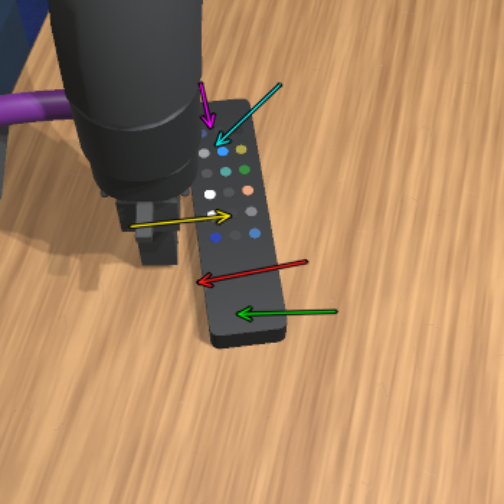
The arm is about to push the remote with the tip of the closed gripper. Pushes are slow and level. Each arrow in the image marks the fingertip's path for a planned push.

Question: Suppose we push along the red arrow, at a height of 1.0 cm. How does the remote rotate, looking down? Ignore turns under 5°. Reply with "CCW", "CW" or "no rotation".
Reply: CW
